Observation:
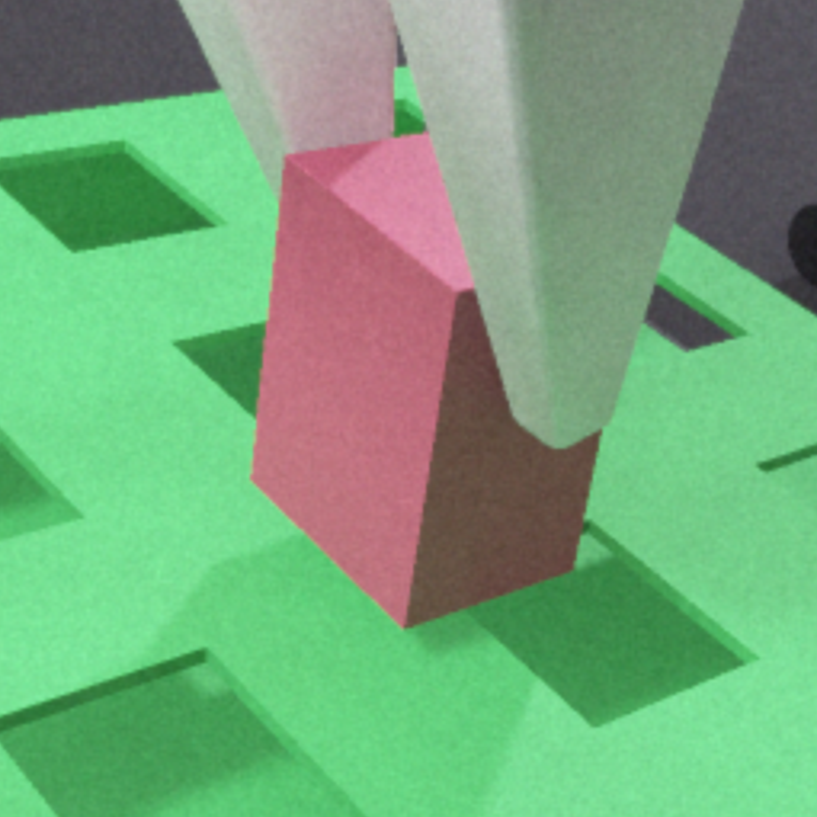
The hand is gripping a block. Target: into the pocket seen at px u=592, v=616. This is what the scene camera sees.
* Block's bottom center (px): (411, 526)
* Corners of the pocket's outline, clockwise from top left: (424, 574), (590, 519), (760, 658), (594, 728)
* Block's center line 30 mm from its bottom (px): (450, 272)
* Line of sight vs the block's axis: 54.7°
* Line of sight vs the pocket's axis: 53.9°
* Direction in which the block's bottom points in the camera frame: [-0.22, 0.84, 0.49]
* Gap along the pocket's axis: 5 mm
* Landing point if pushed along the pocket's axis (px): (407, 564)
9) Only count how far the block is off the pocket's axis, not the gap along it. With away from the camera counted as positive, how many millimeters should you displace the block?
-5 mm
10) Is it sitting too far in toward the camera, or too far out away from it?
Too far out away from it
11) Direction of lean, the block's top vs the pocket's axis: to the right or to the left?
Right
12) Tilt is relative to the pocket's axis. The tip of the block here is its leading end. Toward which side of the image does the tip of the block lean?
Left
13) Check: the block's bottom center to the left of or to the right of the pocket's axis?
Left
